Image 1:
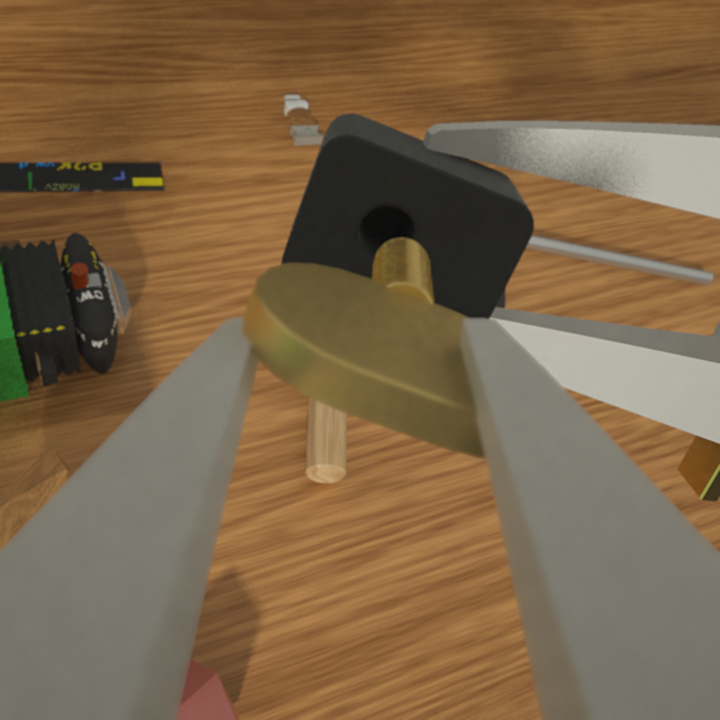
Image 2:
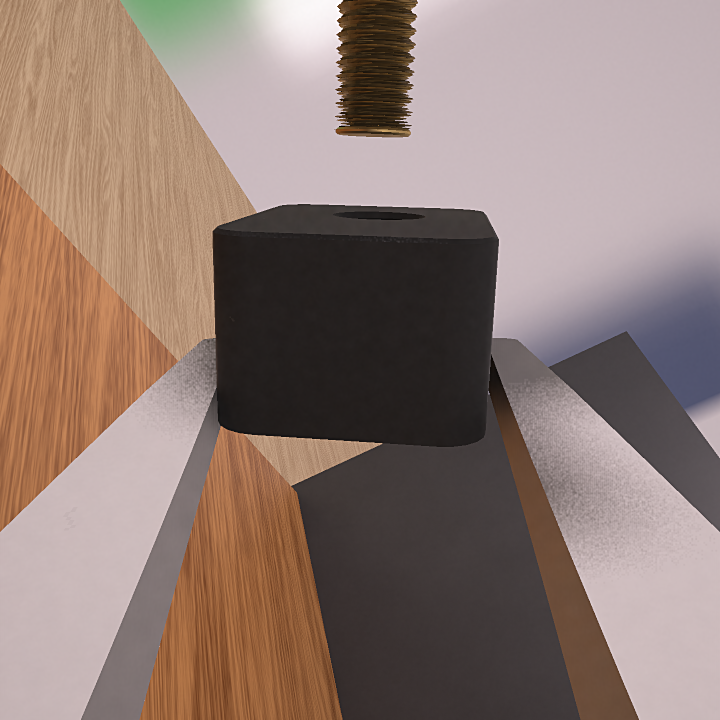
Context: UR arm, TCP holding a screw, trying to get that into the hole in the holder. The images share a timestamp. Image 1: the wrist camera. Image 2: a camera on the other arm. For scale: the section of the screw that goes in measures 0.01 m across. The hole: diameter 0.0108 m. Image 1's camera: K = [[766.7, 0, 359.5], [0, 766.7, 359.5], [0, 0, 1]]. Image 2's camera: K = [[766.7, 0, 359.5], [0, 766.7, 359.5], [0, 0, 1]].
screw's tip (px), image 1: (401, 263)
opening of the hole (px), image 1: (387, 235)
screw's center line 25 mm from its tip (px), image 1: (401, 319)
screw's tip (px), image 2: (373, 135)
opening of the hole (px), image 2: (379, 215)
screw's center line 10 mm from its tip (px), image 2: (375, 51)
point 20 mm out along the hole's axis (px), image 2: (383, 55)
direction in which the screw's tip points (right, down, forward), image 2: [-0.03, 0.97, 0.24]
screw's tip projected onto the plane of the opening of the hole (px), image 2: (370, 217)
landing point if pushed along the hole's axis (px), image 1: (399, 244)
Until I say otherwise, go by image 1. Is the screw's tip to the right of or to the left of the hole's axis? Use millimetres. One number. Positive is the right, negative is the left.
2.3
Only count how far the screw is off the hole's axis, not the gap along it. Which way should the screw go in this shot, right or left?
It should go left.
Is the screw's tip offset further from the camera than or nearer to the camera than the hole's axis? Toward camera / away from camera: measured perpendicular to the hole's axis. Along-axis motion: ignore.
further
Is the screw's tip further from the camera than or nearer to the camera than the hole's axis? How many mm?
2.0 mm further
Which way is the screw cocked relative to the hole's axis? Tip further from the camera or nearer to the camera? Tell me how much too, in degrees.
1 degree further
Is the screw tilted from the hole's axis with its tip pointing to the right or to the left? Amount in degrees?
1 degree right
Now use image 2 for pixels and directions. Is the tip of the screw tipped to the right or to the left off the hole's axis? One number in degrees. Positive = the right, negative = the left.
-1
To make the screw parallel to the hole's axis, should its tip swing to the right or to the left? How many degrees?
1 degree right
